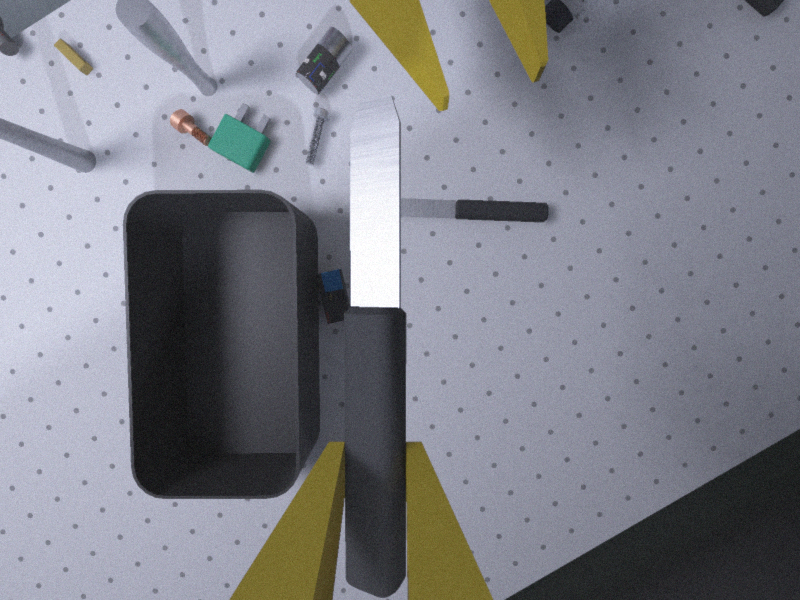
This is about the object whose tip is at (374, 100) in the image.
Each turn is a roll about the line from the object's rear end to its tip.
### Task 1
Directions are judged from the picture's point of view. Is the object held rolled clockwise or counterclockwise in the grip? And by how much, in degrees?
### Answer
26.0 degrees counterclockwise
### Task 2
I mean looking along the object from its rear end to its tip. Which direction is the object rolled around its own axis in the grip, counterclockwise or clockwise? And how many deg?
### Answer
26.0 degrees counterclockwise
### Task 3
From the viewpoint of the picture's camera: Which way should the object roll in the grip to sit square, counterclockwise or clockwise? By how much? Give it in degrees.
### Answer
26.0 degrees clockwise
